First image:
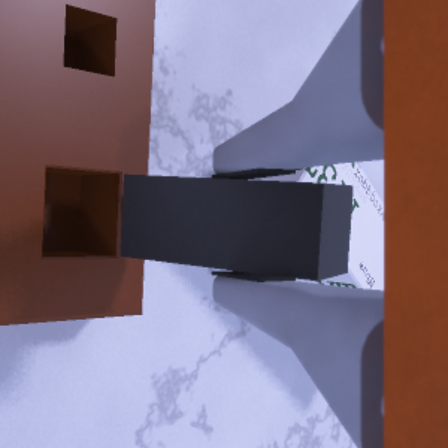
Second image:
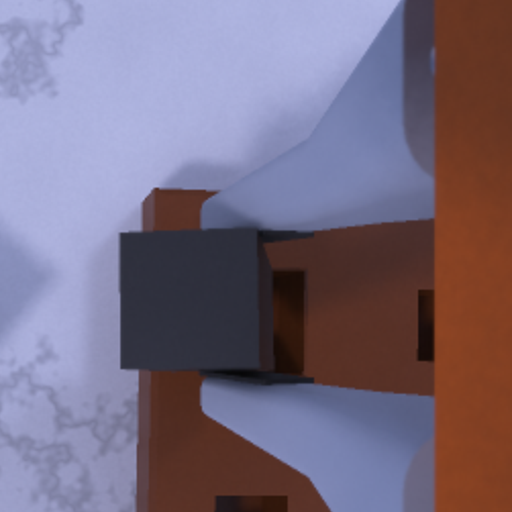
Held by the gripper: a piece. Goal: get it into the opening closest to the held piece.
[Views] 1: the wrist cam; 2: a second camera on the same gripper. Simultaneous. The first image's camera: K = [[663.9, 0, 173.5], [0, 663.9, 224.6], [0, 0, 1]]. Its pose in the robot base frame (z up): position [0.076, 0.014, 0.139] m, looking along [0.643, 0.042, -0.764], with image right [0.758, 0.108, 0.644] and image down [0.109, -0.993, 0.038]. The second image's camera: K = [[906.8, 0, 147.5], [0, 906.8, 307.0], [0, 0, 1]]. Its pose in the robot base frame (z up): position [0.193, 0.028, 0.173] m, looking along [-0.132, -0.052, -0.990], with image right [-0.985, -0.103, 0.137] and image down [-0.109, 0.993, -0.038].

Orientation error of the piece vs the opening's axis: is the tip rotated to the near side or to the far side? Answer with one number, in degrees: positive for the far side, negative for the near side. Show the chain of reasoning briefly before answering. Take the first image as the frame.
If it were straight, the piece would be seen about 38° from end-on
It's seen about 56° from end-on
Its back end leans 56 - 38 = 18° to the far side, so its tip points to the near side
Answer: -18
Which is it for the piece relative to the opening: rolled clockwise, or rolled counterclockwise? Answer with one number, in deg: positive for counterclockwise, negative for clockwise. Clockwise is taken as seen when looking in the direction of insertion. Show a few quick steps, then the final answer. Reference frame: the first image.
Across its tip, its midline runs from (143, 254) to (147, 175)
Matched to the opening, that would run from (142, 254) to (147, 175)
So it's rolled about 2° counterclockwise
Answer: 2
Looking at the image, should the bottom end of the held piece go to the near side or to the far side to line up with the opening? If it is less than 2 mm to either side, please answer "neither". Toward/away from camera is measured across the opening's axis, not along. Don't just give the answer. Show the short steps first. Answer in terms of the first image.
The first image: tip at (145, 215), opening at (83, 213)
The second image: tip at (222, 320), opening at (253, 321)
Let g be the gap along the axis, d the offset away from the first image's camera, and s the offset downward in the first image
s ≈ -0.3 mm
In the first image it looks 12.8 mm out along the axis: 0.54 g + 0.84 d = 12.8
In the second image it looks -5.1 mm out along the axis: 0.25 g - 0.96 d + 0.11 s = -5.1
Solving: g = 11.0 mm, d = 8.1 mm
Answer: Near side
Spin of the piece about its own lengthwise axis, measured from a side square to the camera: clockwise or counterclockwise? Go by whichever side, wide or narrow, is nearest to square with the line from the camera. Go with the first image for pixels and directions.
Counterclockwise
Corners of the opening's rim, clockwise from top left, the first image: (47, 166), (120, 173), (117, 256), (43, 256)
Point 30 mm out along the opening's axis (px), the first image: (173, 217)
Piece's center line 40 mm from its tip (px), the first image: (330, 230)
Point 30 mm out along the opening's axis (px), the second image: (306, 316)
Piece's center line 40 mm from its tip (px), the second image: (189, 299)
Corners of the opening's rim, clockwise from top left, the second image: (203, 267), (305, 270), (304, 375), (201, 373)
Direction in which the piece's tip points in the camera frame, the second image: [0.18, 0.08, 0.98]
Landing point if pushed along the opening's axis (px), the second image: (208, 321)
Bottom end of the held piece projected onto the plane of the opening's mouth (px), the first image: (115, 213)
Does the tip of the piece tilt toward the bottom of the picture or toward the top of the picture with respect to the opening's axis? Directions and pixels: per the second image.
Down
